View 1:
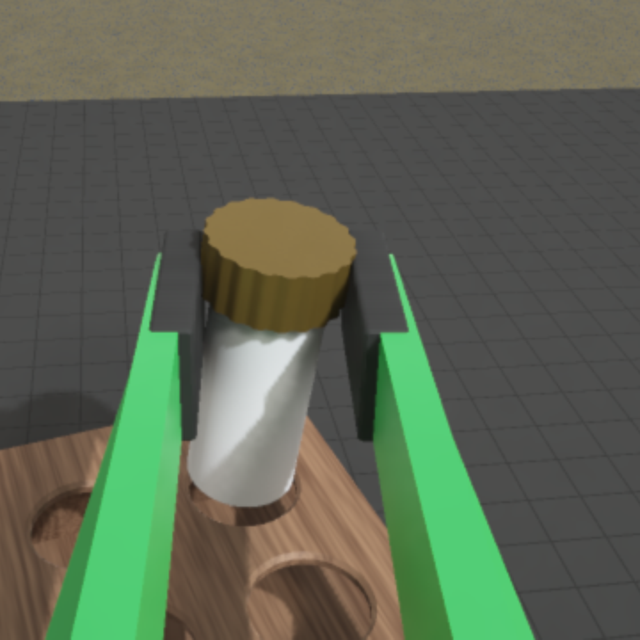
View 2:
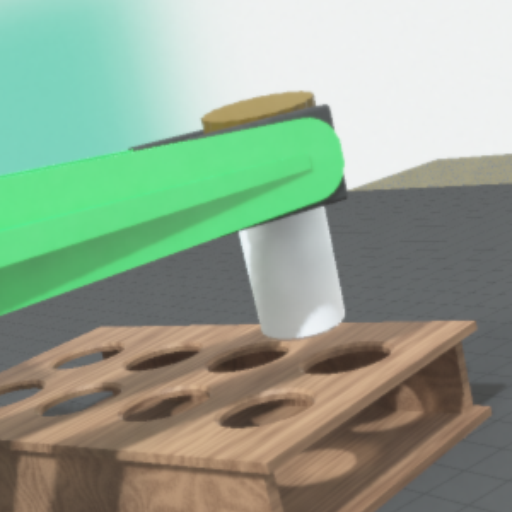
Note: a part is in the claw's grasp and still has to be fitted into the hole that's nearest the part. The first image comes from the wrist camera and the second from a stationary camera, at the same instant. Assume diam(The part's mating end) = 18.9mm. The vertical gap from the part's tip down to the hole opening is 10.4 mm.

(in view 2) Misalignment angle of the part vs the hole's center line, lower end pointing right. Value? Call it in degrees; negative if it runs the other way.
-1

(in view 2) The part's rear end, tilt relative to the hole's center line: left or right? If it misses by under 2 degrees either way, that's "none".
none

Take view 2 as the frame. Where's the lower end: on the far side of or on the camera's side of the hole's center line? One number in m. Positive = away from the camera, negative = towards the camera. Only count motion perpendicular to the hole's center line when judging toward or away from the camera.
-0.0033

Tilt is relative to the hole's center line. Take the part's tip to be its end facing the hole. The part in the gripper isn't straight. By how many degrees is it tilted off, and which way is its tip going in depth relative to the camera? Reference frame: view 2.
6°, tip away from the camera

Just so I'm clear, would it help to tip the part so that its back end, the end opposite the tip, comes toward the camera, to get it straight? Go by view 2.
No
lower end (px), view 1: (239,470)
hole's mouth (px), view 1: (242,483)
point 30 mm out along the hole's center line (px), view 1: (247,352)
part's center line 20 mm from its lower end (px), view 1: (255,382)
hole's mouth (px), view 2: (345,357)
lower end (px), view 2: (304,325)
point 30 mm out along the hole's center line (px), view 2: (318,229)
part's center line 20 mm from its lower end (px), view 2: (285,239)
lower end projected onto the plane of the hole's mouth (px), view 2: (313,368)
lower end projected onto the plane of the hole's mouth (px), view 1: (238,515)
